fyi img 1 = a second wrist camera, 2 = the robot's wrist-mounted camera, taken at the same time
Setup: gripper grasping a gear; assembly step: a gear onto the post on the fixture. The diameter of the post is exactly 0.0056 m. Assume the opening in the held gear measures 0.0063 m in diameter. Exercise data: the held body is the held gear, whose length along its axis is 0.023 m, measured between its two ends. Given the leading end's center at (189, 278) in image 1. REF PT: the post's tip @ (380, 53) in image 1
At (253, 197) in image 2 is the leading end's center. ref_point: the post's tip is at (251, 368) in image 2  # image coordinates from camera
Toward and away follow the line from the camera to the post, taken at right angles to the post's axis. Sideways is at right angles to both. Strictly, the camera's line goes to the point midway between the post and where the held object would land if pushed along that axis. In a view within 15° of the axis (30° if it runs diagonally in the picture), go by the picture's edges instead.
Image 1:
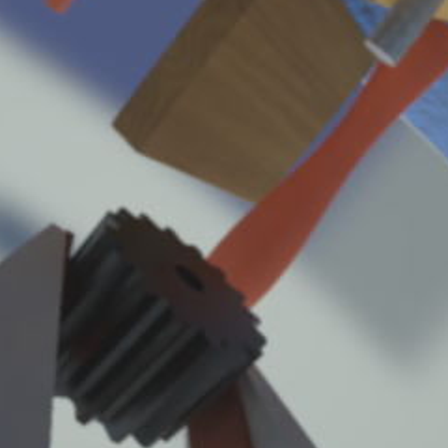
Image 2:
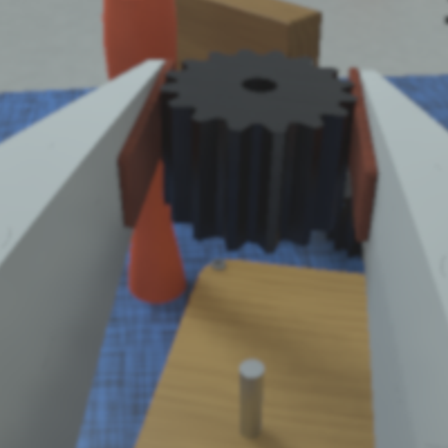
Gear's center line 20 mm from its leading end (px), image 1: (116, 357)
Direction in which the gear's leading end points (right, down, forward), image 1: [0.60, -0.73, -0.31]
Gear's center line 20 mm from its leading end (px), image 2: (258, 101)
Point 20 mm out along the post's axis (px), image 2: (253, 306)
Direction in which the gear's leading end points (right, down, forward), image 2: [-0.06, 0.89, 0.45]
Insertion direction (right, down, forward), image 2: [-0.03, 0.89, 0.45]
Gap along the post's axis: 45.3 mm
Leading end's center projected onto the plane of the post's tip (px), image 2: (249, 357)
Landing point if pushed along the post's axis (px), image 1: (373, 54)

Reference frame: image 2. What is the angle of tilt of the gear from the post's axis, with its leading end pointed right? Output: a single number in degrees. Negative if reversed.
-1

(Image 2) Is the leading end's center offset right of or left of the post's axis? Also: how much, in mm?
Left, 0.5 mm

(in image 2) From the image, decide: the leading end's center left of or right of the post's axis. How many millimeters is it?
Left, 0.5 mm

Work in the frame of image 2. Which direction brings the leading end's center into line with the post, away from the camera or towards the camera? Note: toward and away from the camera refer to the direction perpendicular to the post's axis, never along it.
Towards

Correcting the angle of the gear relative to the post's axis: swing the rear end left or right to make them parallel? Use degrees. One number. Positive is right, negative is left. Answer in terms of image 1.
1
